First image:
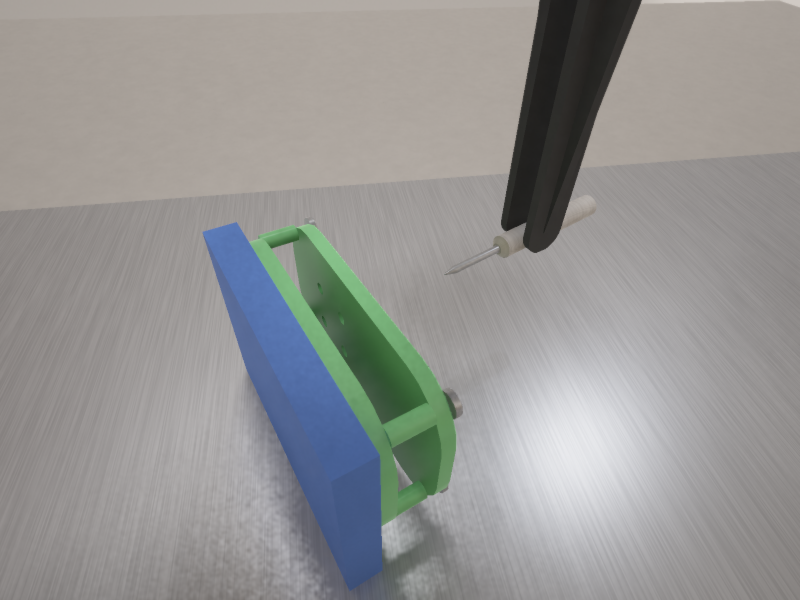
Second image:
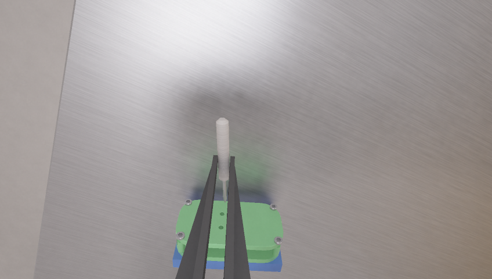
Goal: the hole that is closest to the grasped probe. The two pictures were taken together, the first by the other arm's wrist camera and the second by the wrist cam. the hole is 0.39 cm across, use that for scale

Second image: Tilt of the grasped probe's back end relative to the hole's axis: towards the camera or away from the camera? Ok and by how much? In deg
towards, 1°
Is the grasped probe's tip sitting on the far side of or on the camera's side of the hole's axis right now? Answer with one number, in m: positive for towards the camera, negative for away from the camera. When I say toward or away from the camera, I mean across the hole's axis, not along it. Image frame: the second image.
0.003
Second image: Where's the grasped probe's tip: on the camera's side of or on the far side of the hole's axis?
camera's side
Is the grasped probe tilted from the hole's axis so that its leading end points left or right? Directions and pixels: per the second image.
right
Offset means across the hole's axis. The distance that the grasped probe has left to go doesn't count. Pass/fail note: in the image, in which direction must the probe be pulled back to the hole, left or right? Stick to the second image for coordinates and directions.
Left
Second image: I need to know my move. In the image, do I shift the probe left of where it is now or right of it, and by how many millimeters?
Left of it, 2 mm
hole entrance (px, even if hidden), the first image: [354, 312]
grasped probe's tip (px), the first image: [444, 274]
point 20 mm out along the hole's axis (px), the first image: [413, 289]
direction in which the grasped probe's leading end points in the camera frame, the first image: [-0.82, 0.40, -0.42]
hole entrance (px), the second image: [221, 227]
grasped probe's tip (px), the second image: [225, 202]
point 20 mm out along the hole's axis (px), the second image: [222, 209]
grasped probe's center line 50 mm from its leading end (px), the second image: [223, 145]
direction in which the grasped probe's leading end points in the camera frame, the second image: [-0.01, 0.85, 0.52]
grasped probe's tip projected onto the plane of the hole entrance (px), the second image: [223, 230]
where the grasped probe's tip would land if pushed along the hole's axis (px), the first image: [357, 308]
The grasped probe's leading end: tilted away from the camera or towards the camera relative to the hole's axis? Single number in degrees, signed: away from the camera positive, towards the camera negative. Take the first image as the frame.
-2
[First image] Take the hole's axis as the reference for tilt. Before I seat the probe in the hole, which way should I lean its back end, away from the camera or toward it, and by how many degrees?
Toward the camera, by 2 degrees.
